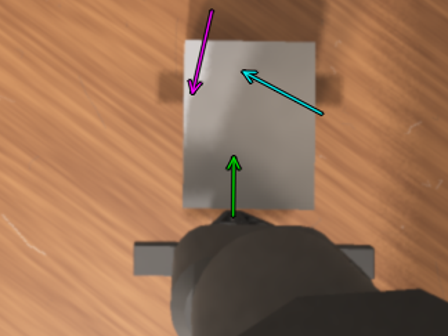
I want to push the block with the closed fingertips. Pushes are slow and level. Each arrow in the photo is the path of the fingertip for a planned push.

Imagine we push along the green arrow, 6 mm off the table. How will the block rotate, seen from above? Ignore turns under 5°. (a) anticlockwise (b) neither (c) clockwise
b
